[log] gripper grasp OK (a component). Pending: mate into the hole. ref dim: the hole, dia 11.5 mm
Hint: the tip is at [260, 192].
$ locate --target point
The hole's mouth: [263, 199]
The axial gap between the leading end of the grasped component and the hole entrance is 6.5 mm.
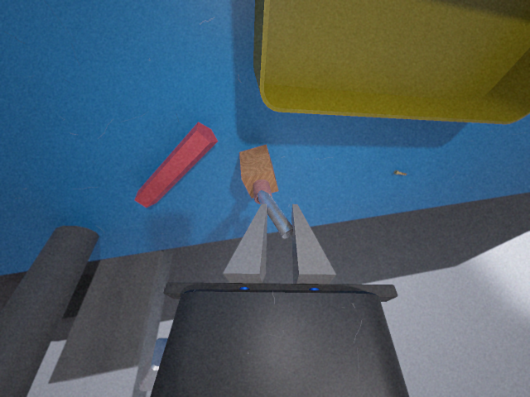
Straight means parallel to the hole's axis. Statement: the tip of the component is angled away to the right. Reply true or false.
false

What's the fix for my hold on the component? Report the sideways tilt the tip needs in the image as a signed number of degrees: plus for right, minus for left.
20°

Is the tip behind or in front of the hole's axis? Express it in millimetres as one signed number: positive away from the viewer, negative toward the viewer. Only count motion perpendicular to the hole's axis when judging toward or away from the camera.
-16.2

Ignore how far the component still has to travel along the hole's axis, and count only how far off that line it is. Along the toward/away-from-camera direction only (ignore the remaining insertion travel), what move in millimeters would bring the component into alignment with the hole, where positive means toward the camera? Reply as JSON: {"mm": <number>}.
{"mm": -16.2}

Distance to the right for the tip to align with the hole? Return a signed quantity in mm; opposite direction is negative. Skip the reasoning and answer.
1.2
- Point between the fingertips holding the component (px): [279, 209]
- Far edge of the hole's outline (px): [264, 203]
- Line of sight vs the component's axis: 52 degrees
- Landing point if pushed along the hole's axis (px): [260, 186]
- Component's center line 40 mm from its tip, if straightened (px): [267, 236]
